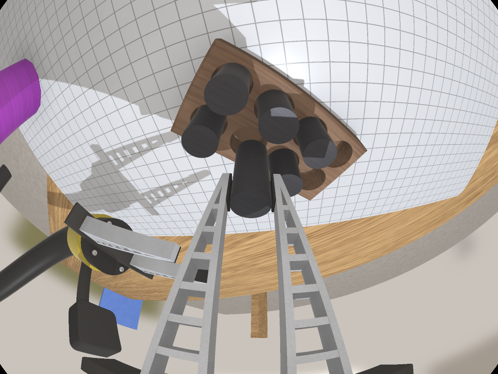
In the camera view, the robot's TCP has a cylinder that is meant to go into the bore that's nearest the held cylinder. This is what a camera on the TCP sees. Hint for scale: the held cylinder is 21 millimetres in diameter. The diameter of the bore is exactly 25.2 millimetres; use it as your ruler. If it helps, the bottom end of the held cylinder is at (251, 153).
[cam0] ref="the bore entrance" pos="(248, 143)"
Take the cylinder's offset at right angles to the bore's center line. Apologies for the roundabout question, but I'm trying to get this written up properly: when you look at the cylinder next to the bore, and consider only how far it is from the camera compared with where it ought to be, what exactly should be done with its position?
Move it closer to the camera
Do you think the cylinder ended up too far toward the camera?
No
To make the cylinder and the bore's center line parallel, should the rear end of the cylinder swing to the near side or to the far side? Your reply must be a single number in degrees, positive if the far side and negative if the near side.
0
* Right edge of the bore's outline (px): (266, 143)
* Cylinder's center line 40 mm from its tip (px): (251, 197)
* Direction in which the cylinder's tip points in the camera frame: [0.02, -0.70, 0.71]
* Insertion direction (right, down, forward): [0.02, -0.70, 0.71]
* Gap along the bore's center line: 5.9 mm
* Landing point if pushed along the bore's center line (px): (251, 148)
